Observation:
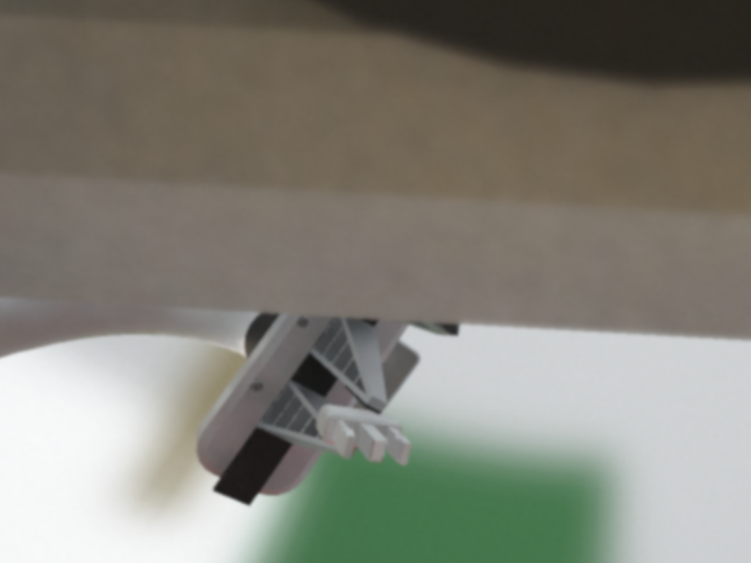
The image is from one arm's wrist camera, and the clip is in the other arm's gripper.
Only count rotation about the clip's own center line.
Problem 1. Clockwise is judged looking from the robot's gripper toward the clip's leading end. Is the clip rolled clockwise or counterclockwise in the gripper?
clockwise
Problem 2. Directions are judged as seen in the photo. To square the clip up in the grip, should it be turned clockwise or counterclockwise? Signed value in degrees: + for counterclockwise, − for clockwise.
-20
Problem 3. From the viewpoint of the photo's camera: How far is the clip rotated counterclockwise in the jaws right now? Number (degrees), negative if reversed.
20
